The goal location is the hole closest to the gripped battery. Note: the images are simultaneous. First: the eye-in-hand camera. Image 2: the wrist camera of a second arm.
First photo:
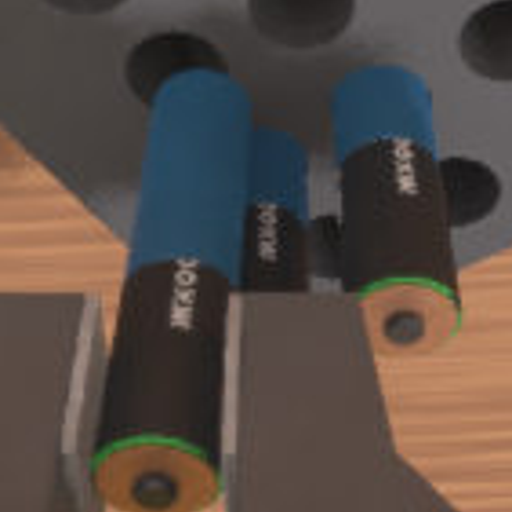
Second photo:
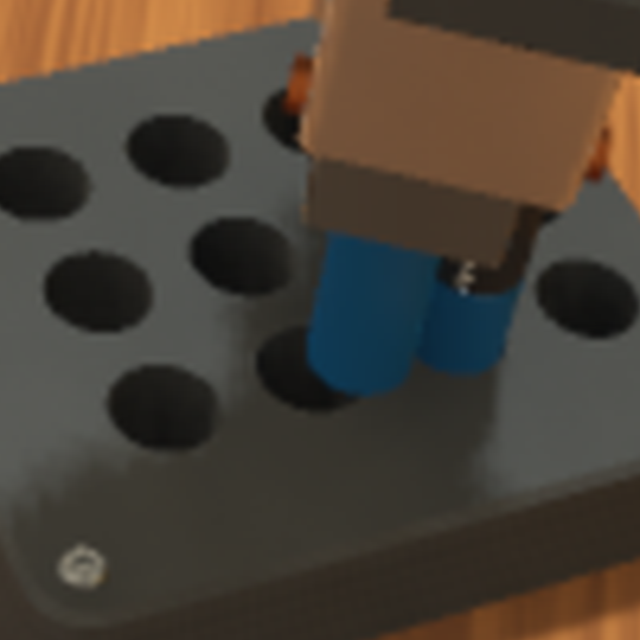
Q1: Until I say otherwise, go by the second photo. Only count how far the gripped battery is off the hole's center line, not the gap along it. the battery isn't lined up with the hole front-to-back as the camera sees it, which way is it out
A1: back, away from the camera
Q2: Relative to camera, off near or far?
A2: Far
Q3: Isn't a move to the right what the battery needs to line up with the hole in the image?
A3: No
